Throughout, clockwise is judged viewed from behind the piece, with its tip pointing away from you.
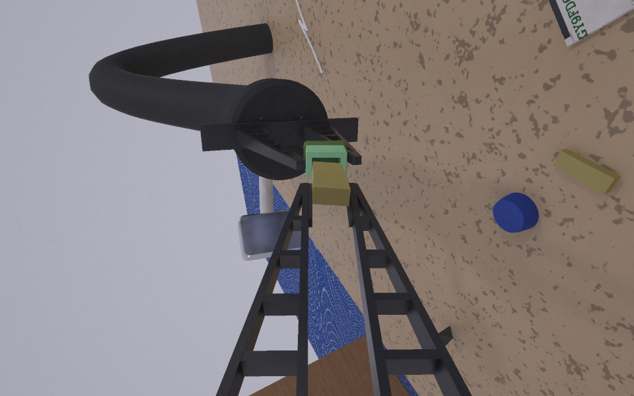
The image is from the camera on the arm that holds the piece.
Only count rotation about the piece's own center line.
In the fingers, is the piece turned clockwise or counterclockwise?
Clockwise
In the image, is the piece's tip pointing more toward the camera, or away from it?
Away
